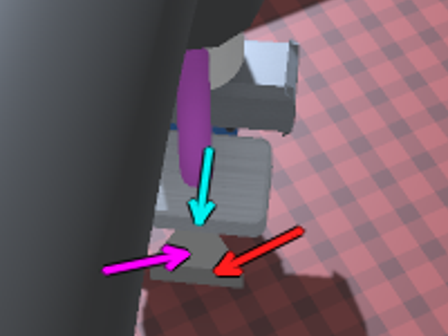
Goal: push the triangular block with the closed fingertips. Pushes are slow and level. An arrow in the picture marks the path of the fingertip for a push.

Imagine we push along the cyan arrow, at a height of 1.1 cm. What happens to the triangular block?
It slides along with almost no turn.
